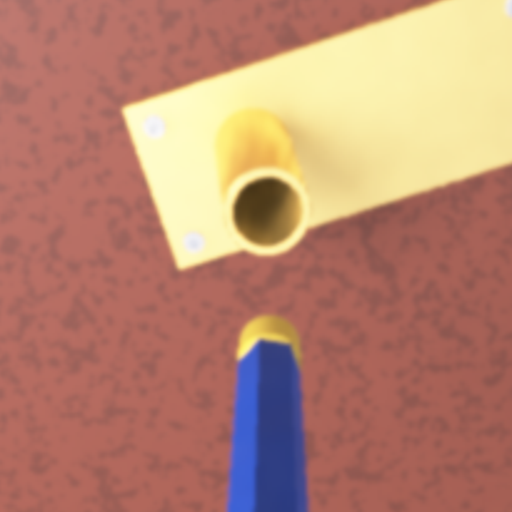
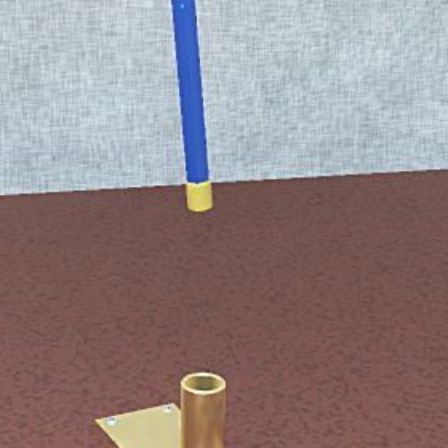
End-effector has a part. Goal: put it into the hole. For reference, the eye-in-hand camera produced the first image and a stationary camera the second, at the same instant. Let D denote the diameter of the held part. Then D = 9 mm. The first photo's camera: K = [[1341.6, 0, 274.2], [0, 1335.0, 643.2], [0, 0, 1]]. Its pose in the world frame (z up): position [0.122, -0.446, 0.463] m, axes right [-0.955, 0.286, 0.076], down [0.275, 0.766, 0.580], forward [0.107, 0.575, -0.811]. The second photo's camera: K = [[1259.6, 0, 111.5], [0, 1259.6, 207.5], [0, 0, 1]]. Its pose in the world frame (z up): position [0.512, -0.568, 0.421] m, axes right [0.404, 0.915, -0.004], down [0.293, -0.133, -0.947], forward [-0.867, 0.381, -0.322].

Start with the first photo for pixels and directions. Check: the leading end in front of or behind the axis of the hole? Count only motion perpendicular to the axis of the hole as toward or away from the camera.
in front
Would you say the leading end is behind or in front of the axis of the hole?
in front
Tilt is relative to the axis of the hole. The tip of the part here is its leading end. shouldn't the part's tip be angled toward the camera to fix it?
yes
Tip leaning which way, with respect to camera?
Away from the camera.
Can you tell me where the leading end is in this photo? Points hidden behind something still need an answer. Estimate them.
[269, 343]
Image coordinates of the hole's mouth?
[267, 212]
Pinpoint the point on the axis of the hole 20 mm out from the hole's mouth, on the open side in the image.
[275, 247]
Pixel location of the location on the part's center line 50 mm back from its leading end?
[268, 468]
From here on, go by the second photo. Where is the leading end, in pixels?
[200, 208]
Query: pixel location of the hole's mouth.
[203, 382]
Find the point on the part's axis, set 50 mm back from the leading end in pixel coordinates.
[189, 76]
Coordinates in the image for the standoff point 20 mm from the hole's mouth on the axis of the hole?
[204, 334]
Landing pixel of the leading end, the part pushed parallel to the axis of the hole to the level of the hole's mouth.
[196, 388]
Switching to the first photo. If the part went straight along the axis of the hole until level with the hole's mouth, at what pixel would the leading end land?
[242, 195]
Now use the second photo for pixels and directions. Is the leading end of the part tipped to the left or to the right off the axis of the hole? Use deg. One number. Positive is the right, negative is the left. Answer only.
+5
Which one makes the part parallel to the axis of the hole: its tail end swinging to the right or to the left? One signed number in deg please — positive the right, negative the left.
+5
